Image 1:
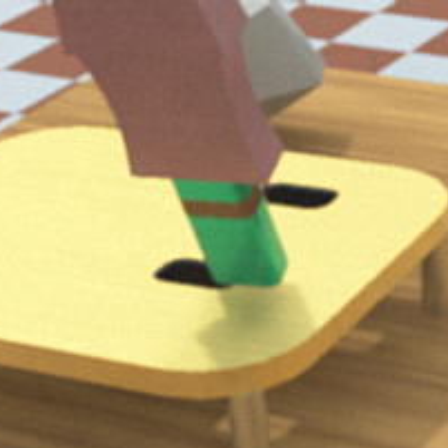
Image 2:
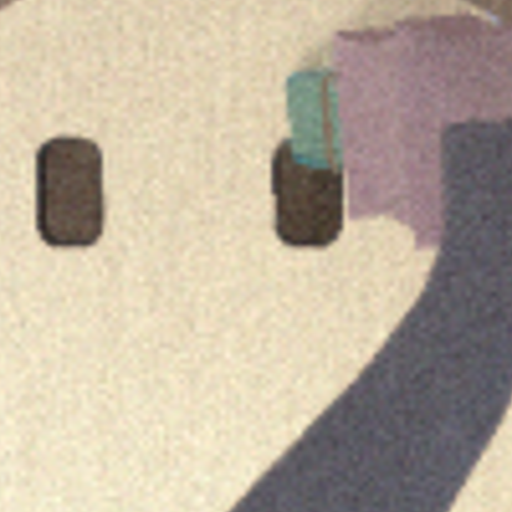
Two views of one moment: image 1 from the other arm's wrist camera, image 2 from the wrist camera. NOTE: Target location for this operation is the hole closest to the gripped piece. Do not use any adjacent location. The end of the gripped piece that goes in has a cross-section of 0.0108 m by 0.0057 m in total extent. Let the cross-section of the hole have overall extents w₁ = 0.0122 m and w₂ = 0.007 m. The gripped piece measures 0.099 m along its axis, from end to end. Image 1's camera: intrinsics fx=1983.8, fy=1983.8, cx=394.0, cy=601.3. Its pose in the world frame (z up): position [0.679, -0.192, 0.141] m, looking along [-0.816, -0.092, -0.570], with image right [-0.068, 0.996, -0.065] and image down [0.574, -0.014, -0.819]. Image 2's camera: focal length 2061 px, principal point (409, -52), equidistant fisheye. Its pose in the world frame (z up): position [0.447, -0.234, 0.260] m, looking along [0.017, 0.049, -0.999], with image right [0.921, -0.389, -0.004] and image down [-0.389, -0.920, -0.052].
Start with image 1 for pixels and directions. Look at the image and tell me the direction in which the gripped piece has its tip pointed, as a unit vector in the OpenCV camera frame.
[0.23, 0.57, 0.79]
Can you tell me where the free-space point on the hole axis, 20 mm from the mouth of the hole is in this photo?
(182, 137)
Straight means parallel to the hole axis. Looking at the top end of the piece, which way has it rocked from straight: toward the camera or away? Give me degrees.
Toward the camera, 18°
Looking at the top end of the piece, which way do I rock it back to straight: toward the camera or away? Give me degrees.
Away from the camera, 18°
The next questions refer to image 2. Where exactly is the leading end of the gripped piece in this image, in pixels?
(310, 116)
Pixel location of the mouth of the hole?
(307, 191)
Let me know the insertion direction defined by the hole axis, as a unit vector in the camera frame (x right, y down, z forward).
[0.00, 0.05, 1.00]
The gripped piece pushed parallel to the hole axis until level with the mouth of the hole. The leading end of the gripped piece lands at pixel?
(310, 116)
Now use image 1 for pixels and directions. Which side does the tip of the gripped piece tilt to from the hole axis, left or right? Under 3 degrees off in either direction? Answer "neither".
Right
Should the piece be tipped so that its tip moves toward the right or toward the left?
Its tip should move toward the left.
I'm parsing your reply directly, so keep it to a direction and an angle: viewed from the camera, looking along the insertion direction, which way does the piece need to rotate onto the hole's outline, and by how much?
clockwise 5°
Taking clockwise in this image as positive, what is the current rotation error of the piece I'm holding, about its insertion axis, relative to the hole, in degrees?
-5°
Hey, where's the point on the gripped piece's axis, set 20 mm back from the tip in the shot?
(207, 162)
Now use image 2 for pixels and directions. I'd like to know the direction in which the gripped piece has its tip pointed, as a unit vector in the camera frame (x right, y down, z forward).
[-0.36, 0.04, 0.93]
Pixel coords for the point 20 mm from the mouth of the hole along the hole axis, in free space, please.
(297, 204)
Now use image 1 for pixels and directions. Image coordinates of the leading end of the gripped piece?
(251, 271)
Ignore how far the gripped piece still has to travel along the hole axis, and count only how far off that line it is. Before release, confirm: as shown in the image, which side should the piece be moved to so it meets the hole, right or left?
Left
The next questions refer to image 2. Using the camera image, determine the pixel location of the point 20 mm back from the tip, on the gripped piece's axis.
(369, 123)
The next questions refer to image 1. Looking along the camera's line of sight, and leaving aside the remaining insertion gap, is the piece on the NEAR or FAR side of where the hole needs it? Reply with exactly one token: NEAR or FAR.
NEAR
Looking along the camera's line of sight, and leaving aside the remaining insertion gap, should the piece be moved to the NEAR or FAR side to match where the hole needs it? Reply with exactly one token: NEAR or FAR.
FAR
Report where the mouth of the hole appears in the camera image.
(200, 273)
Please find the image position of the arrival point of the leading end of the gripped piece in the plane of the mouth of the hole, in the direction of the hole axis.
(252, 283)
